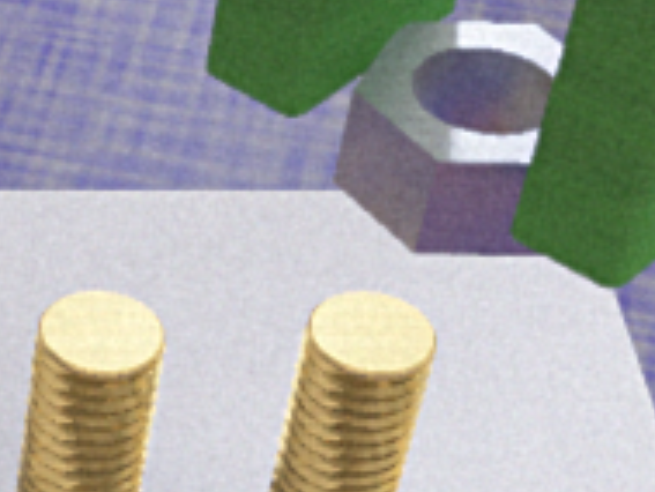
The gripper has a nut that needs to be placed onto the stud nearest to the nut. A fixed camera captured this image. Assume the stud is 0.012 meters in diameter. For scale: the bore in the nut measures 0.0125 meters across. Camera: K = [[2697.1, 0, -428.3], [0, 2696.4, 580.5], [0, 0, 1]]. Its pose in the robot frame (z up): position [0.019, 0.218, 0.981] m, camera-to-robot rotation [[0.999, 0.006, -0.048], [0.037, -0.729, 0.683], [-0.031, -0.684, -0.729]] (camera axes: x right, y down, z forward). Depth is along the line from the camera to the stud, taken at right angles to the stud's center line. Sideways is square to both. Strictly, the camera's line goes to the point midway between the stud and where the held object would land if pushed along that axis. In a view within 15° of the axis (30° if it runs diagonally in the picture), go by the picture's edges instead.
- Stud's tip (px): [372, 330]
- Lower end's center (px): [461, 186]
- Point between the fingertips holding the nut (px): [479, 119]
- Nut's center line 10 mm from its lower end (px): [486, 92]
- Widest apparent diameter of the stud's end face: 130 px
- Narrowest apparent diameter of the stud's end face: 82 px
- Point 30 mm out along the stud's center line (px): [439, 58]
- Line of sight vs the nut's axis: 53°
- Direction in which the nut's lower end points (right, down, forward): [0.03, 0.68, 0.73]
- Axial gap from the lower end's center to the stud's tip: 16.2 mm
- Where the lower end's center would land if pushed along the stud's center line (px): [424, 327]
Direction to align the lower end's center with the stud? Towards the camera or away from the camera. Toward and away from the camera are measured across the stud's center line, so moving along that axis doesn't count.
Towards
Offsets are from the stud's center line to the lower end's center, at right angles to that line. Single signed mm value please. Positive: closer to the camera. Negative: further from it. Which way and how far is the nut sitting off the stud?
-2.0
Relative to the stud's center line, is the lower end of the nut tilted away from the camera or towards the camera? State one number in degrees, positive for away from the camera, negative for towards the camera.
0
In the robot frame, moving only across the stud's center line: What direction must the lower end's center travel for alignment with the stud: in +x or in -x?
-x
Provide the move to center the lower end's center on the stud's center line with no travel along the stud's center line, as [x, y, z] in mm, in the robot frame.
[-4.8, -0.5, 0.0]
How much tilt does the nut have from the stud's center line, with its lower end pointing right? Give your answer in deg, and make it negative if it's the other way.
0
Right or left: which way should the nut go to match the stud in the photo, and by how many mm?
Left, 4.4 mm
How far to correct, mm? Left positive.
4.4 mm
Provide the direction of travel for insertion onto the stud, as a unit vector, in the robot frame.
[0.00, 0.00, -1.00]
